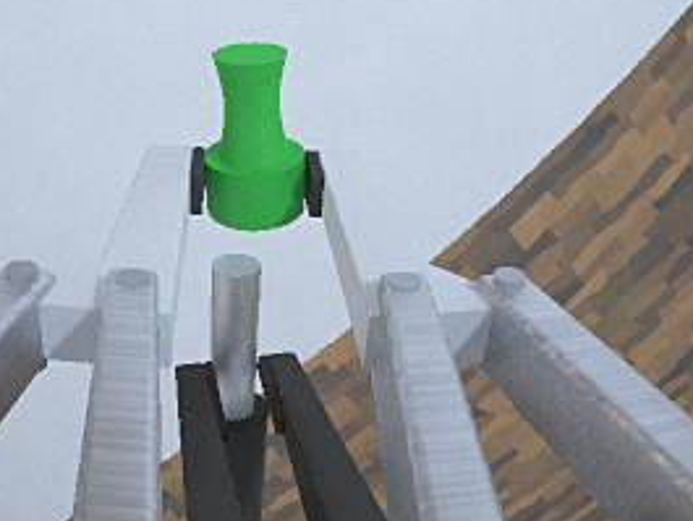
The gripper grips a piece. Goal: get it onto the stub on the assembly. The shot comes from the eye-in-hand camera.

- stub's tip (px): (236, 265)
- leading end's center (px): (256, 207)
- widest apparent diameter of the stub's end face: 49 px
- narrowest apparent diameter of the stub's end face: 23 px
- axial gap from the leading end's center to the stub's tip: 12.2 mm
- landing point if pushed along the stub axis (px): (254, 257)
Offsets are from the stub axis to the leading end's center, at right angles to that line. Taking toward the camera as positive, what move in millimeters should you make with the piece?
3.5 mm
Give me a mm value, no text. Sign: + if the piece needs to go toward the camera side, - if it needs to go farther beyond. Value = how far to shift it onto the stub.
3.5
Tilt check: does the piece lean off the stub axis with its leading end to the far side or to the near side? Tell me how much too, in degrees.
far side, 5°
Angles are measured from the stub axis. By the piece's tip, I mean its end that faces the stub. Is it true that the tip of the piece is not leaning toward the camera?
Yes
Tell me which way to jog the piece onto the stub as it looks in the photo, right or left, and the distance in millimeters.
Left, 3.7 millimeters
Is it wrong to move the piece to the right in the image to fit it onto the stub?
Yes
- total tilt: 6°
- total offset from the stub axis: 5.1 mm
